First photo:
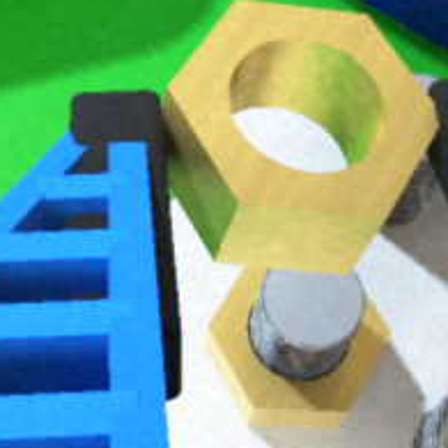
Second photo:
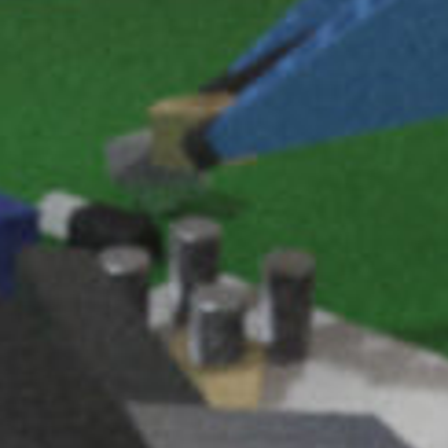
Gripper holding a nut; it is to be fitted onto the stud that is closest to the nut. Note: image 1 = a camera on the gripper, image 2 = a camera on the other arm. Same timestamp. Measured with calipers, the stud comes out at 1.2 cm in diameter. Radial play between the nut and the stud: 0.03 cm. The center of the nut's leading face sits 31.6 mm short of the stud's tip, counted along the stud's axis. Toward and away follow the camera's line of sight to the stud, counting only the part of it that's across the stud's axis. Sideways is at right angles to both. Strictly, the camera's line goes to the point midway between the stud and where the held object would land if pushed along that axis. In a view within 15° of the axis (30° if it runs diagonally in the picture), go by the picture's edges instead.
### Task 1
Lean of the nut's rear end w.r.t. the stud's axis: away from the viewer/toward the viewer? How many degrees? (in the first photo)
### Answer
9° away

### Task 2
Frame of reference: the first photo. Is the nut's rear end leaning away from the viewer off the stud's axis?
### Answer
yes
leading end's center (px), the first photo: (277, 168)
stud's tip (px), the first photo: (313, 297)
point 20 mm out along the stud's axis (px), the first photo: (342, 232)
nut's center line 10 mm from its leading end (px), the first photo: (306, 103)
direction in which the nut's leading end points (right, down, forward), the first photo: [-0.14, 0.55, 0.82]
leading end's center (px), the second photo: (209, 157)
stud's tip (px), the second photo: (218, 294)
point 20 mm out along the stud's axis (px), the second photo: (221, 201)
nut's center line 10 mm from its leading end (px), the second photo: (204, 104)
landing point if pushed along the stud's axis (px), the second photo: (206, 309)
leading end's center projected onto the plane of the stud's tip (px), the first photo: (247, 284)

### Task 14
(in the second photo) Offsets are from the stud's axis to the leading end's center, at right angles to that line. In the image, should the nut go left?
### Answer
No

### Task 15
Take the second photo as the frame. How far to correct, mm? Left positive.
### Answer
-2.3 mm

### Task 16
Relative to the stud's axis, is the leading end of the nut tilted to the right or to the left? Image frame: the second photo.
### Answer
right

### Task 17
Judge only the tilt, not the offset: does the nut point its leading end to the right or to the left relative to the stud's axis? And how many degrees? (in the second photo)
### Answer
6° right
